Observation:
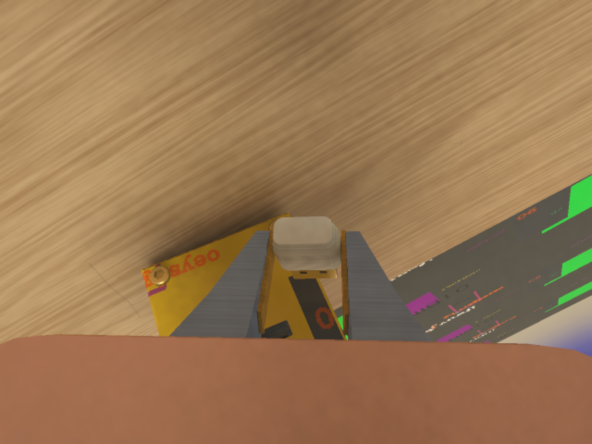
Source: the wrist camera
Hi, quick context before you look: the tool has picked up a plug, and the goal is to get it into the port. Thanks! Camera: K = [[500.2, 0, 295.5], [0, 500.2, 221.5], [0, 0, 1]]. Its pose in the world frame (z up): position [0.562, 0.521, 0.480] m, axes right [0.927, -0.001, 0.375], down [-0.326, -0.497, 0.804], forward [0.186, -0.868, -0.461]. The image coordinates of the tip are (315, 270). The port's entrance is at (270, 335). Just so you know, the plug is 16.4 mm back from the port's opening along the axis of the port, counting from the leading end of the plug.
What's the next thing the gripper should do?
Swing the plug's back end 4° right and 3° farther from the camera, pivoting on its tip. Roll it 24° counterclockwise, as seen from its back end. Move the plug 16.9 mm left and 9.5 mm closer to the camera. Then push it straight in.
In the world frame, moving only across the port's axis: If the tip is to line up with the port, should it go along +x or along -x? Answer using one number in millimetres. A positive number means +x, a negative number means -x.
-18.1
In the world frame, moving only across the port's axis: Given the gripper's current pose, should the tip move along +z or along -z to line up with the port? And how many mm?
6.9 mm +z
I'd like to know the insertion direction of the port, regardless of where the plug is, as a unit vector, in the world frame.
[0.08, -1.00, 0.00]
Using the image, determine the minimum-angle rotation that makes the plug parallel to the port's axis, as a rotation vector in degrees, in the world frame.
[-3, 0, -5]
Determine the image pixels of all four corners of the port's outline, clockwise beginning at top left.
(247, 336), (286, 319), (293, 334), (253, 351)
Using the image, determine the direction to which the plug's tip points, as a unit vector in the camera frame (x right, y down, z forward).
[0.14, 0.40, 0.91]
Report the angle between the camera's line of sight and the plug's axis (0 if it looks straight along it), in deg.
19
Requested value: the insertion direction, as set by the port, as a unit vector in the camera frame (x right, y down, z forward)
[0.07, 0.47, 0.88]
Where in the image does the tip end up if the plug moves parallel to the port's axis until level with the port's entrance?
(317, 291)
